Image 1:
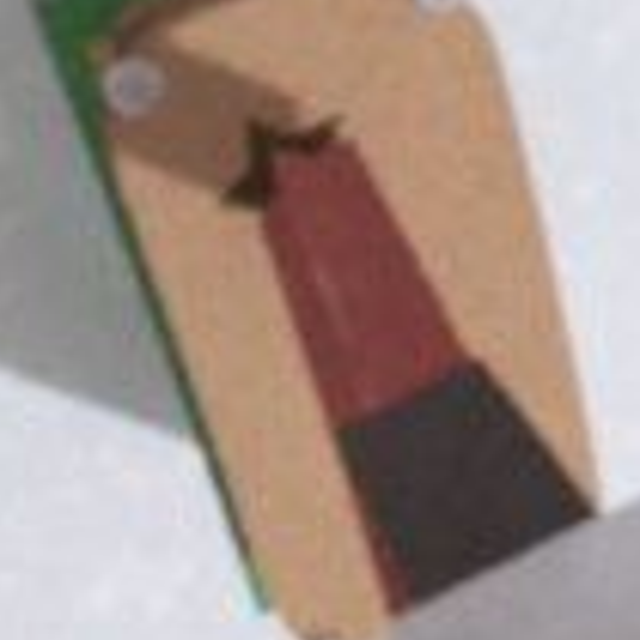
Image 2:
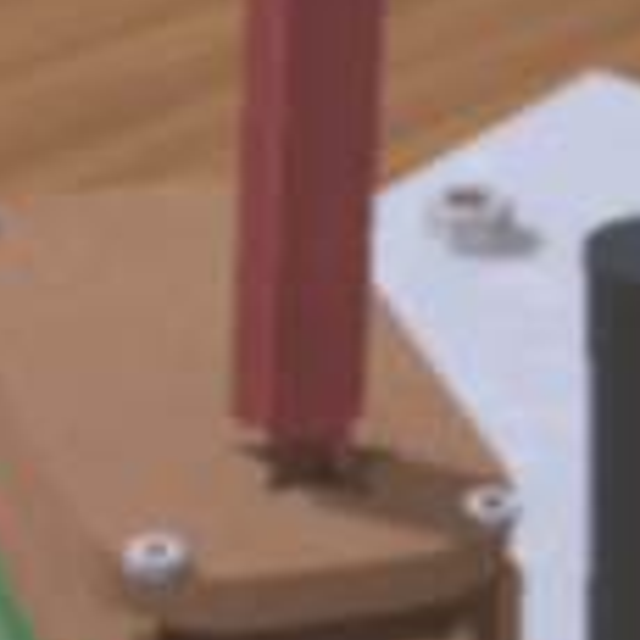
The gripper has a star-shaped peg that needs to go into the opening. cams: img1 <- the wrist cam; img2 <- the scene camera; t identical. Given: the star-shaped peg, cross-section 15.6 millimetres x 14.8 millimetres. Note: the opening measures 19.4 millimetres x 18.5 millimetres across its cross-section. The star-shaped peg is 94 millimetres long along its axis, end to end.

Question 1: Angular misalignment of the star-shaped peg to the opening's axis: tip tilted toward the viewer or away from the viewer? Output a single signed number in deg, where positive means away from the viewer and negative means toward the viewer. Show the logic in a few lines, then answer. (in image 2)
If it were straight, the star-shaped peg would be seen about 62° from end-on
It's seen about 67° from end-on
Its rear end leans 67 - 62 = 5° away from the viewer, so its tip points toward the viewer
Answer: -5
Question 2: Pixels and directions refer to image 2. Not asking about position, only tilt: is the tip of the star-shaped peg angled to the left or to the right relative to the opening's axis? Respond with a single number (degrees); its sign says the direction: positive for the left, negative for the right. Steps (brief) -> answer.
Tip at (300, 430)
50 mm back along its center line: (318, 10)
If it were straight, that would be at (304, 25)
The difference has a component of 14.4 px to the right
At about 9.23 px/mm, that's 14.4 / 9.23 = 1.6 mm
Its rear end leans asin(1.6 / 50) = 2° that way, so its tip points to the left
Answer: 2
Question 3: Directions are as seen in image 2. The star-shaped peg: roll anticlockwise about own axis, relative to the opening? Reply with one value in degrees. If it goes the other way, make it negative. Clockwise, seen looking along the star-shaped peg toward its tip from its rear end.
9
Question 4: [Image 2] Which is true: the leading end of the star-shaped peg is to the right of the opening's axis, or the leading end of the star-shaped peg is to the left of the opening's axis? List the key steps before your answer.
Tip at (300, 430), opening at (319, 461)
Gap along the axis ≈ 3.9 mm
Pushed straight in, it lands at (299, 460)
Its miss has a component of 19.7 px to the left
Scale that way ≈ 8.82 px/mm
Offset = 19.7 / 8.82 = 2.2 mm
Answer: left
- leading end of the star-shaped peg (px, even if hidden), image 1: (316, 188)
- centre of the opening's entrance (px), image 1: (291, 178)
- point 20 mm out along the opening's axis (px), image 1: (326, 230)
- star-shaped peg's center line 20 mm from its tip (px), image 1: (348, 259)
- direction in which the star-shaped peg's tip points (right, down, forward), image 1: [0.02, -0.53, 0.85]
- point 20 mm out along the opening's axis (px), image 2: (321, 304)
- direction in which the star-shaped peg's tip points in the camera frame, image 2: [-0.09, 0.91, 0.41]
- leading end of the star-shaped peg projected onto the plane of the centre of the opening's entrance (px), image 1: (309, 179)
